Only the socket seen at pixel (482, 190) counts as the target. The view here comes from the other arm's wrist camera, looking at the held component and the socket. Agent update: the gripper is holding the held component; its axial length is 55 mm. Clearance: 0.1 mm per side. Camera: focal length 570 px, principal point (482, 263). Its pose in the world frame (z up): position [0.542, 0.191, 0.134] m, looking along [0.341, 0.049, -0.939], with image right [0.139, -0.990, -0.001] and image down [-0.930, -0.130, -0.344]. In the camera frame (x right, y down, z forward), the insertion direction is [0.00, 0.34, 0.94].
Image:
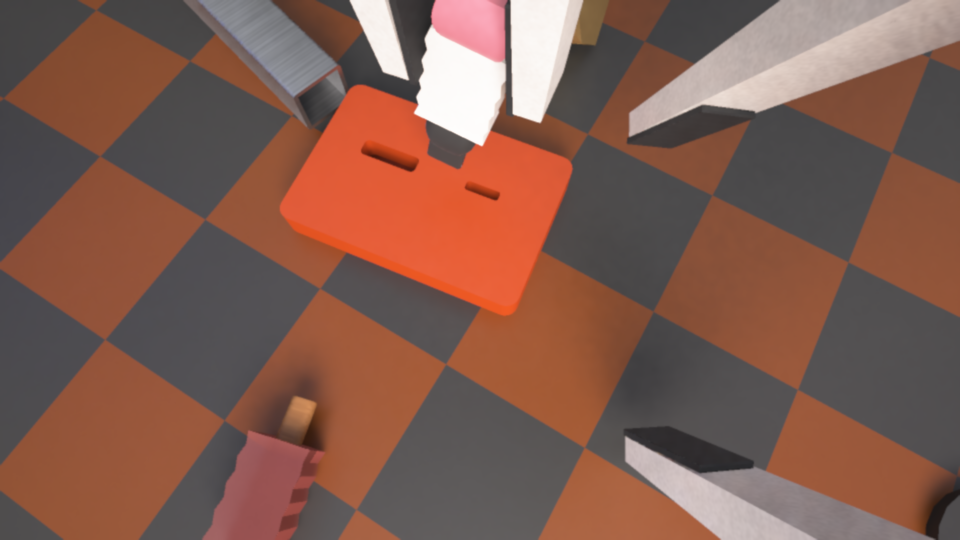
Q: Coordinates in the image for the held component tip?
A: (444, 158)
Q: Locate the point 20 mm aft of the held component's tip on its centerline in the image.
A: (457, 110)
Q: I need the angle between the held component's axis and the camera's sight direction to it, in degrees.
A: 30
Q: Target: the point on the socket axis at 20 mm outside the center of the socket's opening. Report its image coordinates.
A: (482, 147)
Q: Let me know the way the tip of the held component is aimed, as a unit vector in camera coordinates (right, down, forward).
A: [-0.19, 0.31, 0.93]
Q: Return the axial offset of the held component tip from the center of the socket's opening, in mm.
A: 8.9
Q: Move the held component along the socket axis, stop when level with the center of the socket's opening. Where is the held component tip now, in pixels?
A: (447, 177)
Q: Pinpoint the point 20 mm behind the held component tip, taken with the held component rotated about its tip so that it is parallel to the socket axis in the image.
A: (438, 107)
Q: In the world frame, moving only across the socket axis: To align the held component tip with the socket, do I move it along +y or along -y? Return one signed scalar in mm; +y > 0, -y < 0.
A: -9.2
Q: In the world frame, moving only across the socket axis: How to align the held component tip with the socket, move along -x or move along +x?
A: -x
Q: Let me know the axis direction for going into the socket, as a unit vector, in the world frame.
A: [0.00, 0.00, -1.00]
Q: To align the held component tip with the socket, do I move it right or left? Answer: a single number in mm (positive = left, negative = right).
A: -8.5
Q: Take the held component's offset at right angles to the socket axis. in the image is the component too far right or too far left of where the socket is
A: too far left
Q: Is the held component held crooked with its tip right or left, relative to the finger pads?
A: left
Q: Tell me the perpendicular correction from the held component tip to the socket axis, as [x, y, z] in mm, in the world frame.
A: [-2.5, -9.2, 0.0]
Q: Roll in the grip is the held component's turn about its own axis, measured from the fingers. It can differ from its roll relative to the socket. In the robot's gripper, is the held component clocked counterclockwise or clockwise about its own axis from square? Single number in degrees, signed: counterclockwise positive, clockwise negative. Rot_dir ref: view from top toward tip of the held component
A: 0
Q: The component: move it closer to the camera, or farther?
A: Closer
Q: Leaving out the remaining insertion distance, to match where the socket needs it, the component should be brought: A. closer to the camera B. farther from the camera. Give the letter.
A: A
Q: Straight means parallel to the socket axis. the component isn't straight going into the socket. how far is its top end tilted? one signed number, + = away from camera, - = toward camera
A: -2°
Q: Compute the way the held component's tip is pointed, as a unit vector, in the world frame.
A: [0.00, 0.19, -0.98]
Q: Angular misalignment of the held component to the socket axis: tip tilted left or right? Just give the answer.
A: left
